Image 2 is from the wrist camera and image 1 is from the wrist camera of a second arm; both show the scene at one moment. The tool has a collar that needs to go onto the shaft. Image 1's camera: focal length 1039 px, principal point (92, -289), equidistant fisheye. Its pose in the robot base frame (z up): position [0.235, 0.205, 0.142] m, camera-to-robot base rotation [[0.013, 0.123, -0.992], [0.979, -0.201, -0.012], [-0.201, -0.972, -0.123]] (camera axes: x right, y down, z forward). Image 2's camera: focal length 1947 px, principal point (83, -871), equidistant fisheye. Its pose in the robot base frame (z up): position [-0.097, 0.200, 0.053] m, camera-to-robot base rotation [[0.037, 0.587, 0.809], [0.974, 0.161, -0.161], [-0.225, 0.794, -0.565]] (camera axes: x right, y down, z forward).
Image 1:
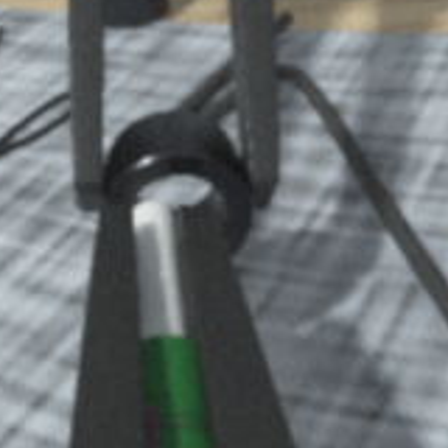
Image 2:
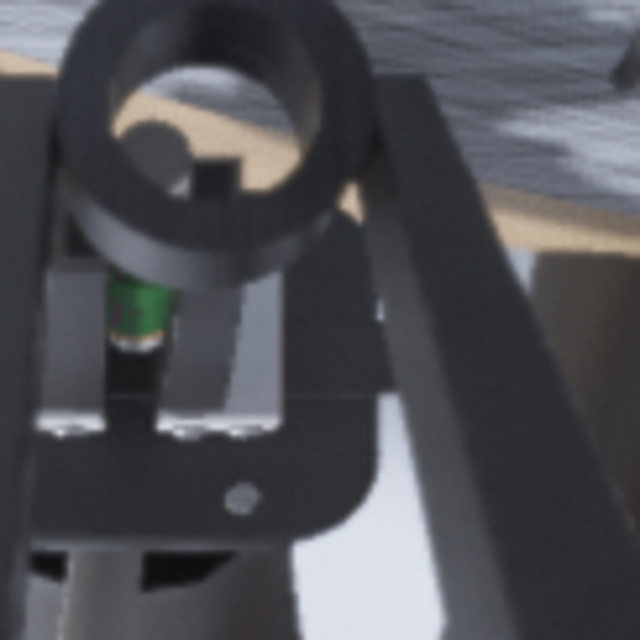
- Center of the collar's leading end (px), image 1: (178, 219)
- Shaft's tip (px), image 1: (152, 219)
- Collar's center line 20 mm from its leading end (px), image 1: (171, 171)
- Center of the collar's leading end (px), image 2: (203, 154)
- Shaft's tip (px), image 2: (152, 156)
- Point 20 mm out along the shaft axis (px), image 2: (158, 102)
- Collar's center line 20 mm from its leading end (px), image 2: (215, 101)
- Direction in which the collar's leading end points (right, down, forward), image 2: [0.01, 0.68, 0.73]
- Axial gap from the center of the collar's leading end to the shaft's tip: 0.1 mm
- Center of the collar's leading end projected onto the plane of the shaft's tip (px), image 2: (203, 155)
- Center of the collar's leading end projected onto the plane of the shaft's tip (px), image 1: (178, 219)
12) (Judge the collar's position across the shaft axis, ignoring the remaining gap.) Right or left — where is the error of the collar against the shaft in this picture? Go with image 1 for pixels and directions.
Right
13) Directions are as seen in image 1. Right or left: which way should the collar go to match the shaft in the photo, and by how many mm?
Left, 4.5 mm
